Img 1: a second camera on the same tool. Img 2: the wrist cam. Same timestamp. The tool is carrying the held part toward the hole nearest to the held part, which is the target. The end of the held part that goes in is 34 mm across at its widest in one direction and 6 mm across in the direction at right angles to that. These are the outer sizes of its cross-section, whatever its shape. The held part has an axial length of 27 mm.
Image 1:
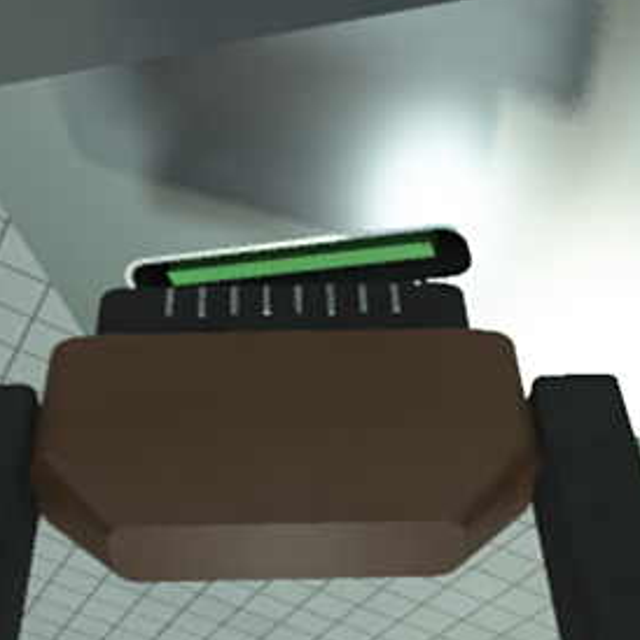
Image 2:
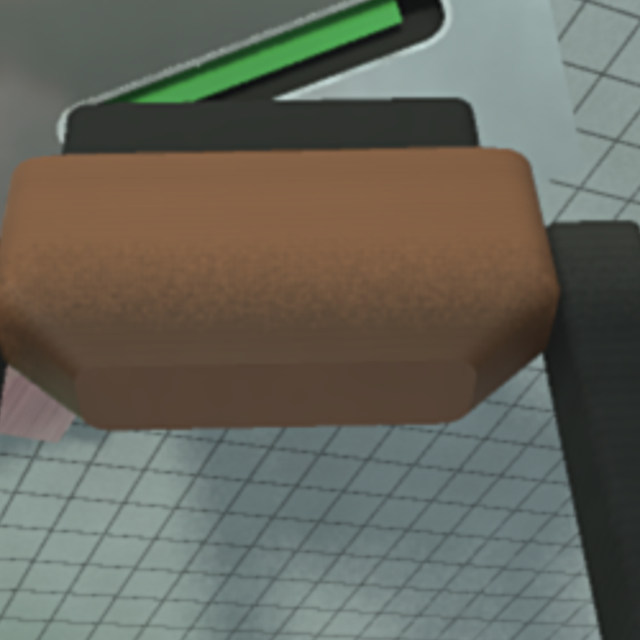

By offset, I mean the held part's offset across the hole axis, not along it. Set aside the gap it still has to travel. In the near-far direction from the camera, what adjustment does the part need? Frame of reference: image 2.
Move it nearer the camera.
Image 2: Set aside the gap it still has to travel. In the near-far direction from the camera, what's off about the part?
It's too far from the camera.
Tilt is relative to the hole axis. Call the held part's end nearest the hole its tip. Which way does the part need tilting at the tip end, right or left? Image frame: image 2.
Left
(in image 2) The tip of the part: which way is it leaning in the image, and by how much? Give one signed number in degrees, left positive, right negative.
-10°
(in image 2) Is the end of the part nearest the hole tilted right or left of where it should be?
right
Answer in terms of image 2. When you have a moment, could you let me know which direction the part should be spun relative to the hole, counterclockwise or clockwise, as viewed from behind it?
Counterclockwise
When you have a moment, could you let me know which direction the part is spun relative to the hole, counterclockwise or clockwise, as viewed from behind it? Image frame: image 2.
Clockwise
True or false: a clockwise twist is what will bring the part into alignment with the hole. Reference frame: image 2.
False
